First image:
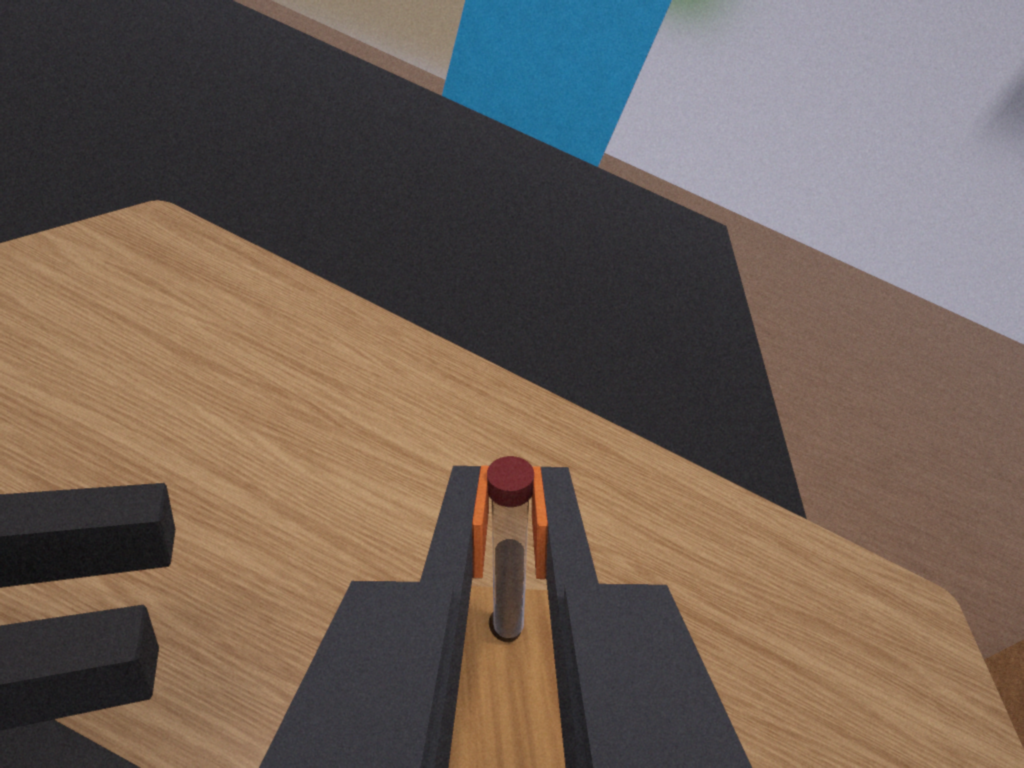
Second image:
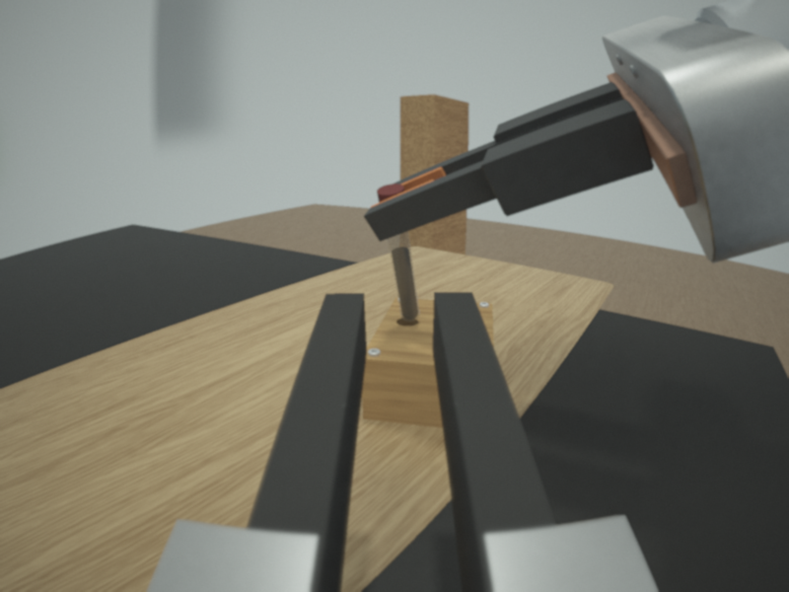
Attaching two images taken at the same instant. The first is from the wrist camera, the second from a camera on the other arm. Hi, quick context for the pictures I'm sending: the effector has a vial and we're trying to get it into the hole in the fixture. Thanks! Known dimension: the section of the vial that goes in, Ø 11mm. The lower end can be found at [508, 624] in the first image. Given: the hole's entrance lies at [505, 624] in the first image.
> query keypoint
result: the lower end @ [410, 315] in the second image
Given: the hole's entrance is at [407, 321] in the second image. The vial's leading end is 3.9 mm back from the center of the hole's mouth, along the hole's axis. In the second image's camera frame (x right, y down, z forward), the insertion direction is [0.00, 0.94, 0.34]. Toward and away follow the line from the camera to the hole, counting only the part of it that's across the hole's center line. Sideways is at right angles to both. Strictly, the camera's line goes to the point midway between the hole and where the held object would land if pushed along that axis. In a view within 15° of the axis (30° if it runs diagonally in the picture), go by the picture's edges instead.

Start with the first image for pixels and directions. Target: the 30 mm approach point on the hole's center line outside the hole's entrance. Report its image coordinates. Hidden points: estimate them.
[534, 583]

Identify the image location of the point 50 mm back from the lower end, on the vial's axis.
[509, 538]

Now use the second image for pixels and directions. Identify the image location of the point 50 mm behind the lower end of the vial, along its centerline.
[398, 240]

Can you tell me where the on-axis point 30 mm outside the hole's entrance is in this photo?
[407, 272]

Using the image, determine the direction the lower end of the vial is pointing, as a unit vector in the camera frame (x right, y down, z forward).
[0.14, 0.79, 0.60]

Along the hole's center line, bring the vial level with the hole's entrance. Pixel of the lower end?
[410, 322]

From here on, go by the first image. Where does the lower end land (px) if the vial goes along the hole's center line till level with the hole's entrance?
[505, 629]

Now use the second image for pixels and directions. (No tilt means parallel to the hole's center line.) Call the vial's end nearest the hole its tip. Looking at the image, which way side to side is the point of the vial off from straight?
Right

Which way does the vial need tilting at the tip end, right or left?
Left

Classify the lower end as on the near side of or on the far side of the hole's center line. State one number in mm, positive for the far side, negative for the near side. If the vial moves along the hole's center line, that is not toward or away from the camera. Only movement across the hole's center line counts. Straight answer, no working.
-0.5

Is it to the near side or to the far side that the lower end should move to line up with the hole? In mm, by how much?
Far side, 0.5 mm

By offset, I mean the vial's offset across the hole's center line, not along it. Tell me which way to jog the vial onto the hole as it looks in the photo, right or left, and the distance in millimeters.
Left, 1.8 millimeters

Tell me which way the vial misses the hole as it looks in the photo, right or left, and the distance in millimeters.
Right, 1.8 millimeters

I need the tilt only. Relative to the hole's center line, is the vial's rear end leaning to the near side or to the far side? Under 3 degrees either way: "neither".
Near side

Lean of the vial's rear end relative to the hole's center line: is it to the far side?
No

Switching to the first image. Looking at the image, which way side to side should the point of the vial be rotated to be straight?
Left

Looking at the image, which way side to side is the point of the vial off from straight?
Right
